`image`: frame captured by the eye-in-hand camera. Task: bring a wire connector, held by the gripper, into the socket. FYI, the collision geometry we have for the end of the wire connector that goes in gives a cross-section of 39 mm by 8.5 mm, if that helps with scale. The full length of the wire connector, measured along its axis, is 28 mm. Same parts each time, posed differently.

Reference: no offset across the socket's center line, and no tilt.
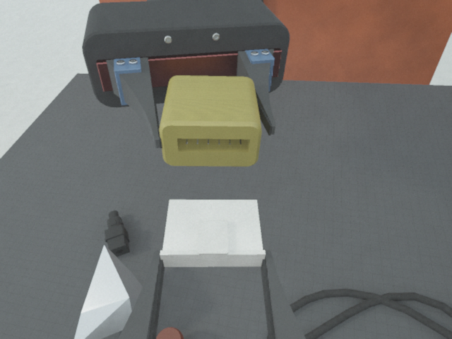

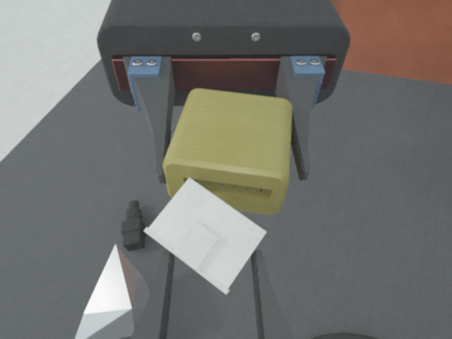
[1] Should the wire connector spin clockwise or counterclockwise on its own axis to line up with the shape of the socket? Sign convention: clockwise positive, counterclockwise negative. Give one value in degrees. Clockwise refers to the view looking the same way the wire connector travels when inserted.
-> -7
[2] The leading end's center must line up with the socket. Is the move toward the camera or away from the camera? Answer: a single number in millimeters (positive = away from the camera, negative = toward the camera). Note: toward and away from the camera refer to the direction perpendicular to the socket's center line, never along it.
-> 3
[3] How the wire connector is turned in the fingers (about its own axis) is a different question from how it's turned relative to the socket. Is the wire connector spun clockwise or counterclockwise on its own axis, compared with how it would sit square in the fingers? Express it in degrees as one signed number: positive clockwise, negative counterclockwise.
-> -3

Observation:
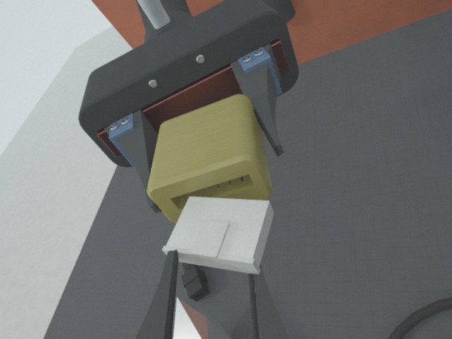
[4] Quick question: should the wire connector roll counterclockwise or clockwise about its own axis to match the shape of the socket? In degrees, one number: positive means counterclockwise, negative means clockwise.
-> 3
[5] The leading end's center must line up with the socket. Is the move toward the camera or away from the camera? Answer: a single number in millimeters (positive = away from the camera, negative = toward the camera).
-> 1
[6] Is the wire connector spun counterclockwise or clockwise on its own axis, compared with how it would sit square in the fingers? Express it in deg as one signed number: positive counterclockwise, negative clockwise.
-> 23

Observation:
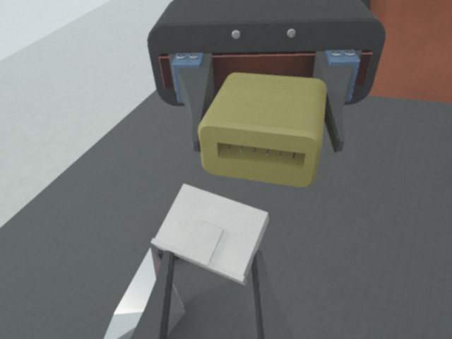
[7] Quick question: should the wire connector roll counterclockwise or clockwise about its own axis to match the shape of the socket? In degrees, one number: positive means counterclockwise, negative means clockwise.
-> 0
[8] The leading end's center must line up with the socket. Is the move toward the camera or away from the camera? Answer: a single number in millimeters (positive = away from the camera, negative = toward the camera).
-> -12
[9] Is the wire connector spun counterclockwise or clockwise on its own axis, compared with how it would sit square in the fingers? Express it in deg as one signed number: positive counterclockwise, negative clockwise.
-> 13

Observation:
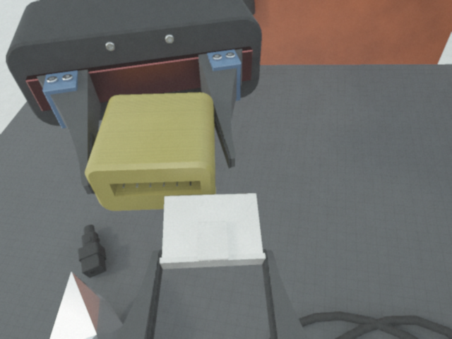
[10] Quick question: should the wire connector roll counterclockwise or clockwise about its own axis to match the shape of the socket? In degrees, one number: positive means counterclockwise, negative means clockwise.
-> 3
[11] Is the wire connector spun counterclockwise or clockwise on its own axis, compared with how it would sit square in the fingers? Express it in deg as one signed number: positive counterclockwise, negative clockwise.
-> 0

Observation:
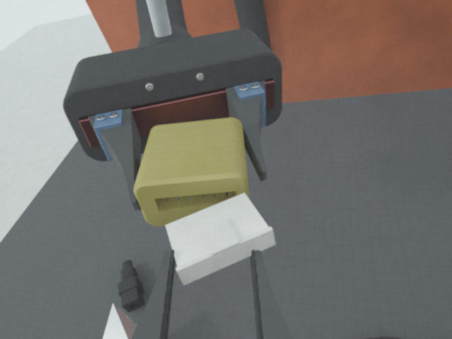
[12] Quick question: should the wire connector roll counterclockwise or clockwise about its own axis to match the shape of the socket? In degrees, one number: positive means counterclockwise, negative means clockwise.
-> -5
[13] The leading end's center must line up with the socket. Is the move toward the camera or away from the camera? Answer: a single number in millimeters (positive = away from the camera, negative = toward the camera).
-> 1
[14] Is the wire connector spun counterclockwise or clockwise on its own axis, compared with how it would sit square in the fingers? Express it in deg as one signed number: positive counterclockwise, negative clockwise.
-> 15

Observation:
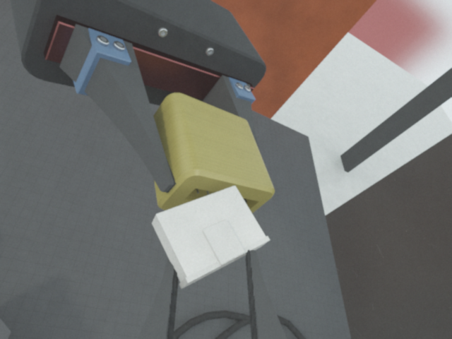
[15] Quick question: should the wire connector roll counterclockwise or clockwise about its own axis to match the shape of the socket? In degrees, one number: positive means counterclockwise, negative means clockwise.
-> -18
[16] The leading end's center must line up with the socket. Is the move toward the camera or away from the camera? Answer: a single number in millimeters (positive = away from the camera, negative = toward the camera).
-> 17
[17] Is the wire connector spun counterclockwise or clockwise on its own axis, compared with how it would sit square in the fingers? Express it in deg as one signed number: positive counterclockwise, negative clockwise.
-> -23

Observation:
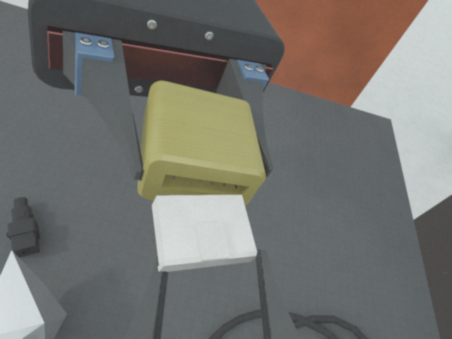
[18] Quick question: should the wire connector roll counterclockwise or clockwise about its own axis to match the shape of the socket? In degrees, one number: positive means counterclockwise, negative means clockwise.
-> 1
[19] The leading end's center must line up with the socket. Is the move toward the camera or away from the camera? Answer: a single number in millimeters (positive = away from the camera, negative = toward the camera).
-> 2
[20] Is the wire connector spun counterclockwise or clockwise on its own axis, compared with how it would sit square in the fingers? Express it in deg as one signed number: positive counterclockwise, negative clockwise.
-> -22
